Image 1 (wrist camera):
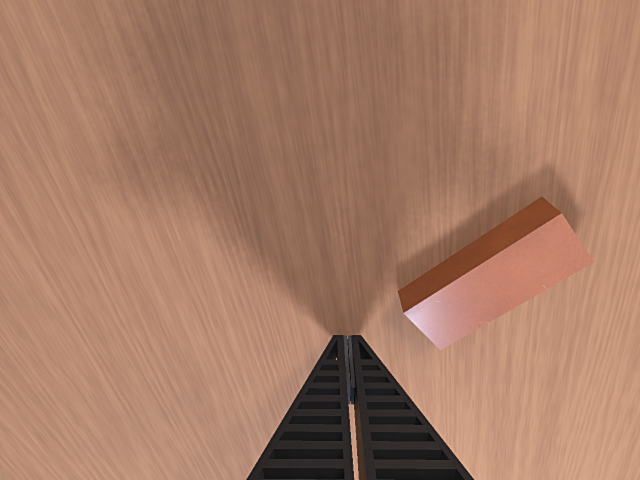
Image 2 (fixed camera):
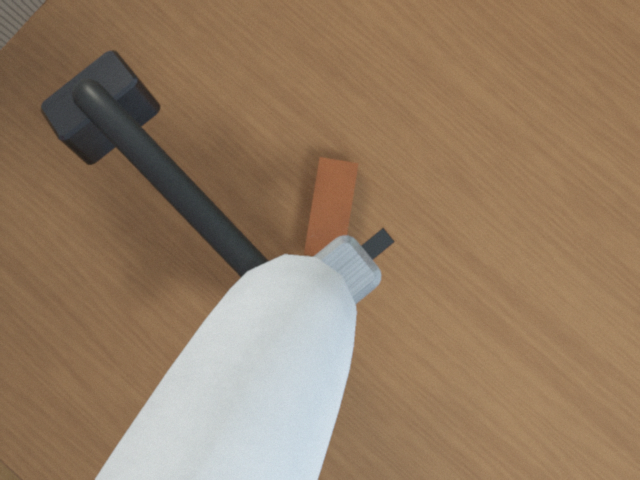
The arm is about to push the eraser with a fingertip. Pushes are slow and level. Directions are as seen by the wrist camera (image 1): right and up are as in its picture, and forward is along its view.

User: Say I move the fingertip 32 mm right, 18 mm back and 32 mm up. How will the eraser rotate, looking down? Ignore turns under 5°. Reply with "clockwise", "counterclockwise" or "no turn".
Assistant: clockwise

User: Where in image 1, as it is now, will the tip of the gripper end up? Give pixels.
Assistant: (438, 268)

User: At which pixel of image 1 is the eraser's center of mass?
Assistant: (488, 277)
